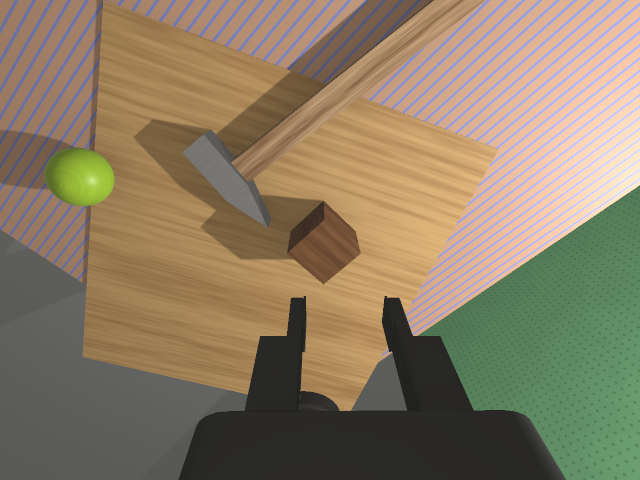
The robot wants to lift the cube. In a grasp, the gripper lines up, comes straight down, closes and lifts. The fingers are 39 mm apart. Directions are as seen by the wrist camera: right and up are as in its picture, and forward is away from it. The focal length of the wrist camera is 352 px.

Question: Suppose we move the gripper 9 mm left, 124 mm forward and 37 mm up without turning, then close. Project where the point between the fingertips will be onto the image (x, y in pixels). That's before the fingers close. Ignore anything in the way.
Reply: (324, 237)

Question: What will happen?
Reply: A finger hits the cube on the way in.

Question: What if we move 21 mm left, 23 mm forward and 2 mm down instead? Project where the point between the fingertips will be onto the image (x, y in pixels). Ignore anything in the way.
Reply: (305, 305)

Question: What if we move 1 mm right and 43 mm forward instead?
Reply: (342, 295)

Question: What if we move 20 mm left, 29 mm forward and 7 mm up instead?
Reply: (307, 288)

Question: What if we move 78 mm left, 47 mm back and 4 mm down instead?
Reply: (145, 343)

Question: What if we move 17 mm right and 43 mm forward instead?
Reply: (367, 295)

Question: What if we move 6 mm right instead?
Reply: (356, 309)

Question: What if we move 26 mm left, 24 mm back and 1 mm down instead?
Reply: (288, 322)

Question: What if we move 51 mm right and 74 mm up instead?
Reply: (445, 164)
